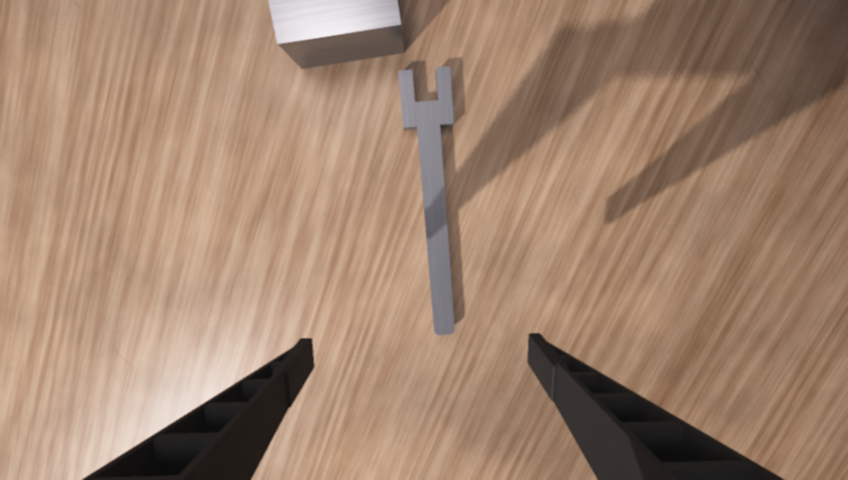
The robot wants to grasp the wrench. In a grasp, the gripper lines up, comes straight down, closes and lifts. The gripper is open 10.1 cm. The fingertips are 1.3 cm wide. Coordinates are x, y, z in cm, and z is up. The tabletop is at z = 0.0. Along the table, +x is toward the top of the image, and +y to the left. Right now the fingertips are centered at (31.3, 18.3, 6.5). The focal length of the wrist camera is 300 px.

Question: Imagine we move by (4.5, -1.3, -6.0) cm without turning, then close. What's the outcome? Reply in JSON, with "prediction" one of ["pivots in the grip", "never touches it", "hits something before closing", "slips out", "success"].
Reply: {"prediction": "success"}

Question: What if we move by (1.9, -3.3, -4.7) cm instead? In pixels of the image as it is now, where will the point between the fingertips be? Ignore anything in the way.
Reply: (473, 281)

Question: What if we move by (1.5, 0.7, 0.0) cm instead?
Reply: (406, 321)

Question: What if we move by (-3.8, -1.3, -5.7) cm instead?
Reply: (440, 358)
